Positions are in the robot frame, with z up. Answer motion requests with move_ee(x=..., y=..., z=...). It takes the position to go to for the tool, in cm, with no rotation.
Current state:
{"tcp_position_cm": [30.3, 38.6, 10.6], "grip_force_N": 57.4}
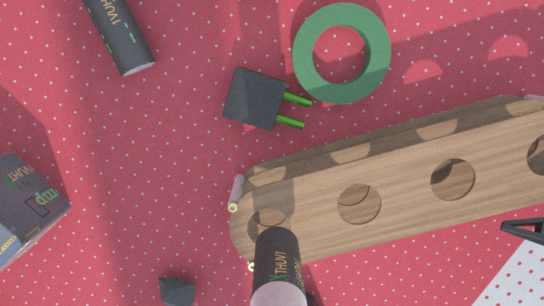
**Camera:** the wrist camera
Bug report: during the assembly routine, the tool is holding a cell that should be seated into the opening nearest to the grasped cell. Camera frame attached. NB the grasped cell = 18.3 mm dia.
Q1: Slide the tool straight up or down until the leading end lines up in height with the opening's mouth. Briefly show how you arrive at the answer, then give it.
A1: Now at [30.3, 38.6, 10.6]
Move by [0.0, 0.0, -1.2]
x: 30.3 + 0.0 = 30.3
y: 38.6 + 0.0 = 38.6
z: 10.6 - 1.2 = 9.4
Answer: move_ee(x=30.3, y=38.6, z=9.4)
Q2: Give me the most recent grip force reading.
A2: 57.4 N
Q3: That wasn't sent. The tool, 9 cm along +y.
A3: move_ee(x=30.3, y=47.6, z=10.6)
